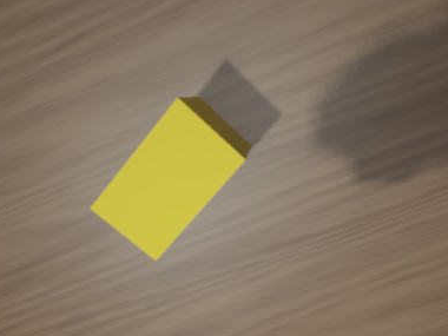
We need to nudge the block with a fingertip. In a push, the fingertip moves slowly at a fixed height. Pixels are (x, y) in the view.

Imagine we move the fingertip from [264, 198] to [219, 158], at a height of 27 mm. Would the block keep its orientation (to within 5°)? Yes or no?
No
